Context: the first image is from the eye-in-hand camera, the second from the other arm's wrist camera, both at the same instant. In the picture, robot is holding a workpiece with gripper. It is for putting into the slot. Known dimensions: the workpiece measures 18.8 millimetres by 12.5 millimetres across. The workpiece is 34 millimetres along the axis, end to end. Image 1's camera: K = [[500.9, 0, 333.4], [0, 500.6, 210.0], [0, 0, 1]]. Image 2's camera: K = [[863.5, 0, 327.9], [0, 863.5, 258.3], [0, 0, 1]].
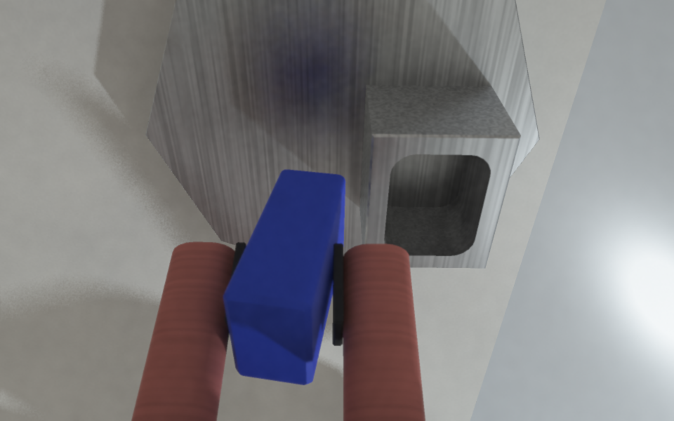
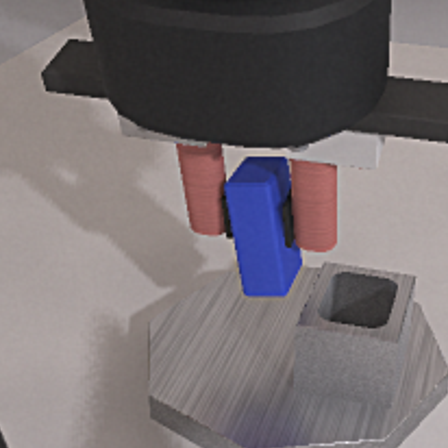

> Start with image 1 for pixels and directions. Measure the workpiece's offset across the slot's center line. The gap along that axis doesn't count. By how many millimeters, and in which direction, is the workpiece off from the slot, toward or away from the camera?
4 mm toward the camera

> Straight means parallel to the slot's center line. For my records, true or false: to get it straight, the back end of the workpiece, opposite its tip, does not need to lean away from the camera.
False

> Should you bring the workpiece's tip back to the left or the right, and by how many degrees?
The left, 9°

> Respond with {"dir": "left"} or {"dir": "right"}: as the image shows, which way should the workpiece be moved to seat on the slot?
{"dir": "right"}

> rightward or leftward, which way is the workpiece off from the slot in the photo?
leftward

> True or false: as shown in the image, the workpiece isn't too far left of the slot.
False
